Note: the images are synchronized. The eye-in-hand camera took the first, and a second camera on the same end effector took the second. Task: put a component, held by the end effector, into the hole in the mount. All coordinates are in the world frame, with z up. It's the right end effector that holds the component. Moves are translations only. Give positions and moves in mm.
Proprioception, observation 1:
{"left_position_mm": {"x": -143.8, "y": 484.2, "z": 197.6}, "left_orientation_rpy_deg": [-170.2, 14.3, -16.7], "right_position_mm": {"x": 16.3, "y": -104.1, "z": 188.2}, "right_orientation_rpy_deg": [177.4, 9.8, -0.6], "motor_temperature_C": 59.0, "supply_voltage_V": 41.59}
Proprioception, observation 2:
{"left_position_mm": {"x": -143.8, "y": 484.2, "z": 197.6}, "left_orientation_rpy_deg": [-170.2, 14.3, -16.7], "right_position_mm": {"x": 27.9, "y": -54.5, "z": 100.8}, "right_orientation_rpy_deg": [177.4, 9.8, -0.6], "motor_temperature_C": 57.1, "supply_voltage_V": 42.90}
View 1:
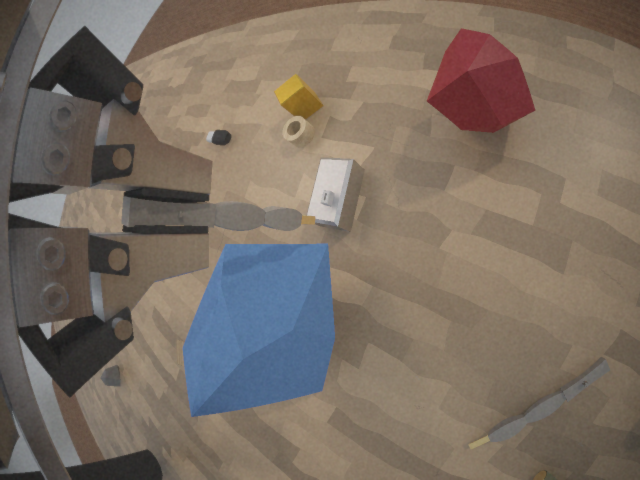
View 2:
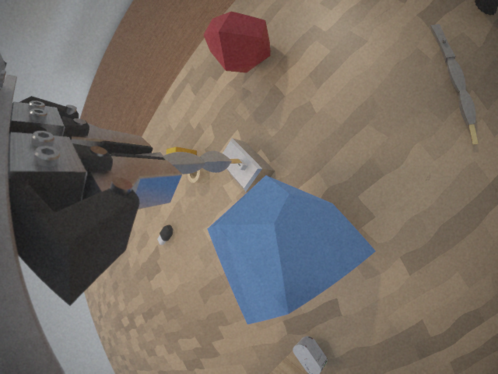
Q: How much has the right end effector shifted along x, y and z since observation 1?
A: {"x": 11.6, "y": 49.6, "z": -87.4}
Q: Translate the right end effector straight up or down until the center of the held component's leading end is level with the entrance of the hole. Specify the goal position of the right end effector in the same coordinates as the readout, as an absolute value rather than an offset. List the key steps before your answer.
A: Now at {"x": 27.9, "y": -54.5, "z": 100.8}
Move by {"x": 0.0, "y": 0.0, "z": -21.4}
x: 27.9 + 0.0 = 27.9
y: -54.5 + 0.0 = -54.5
z: 100.8 - 21.4 = 79.4
Answer: {"x": 27.9, "y": -54.5, "z": 79.4}
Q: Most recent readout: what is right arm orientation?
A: [177.4, 9.8, -0.6]
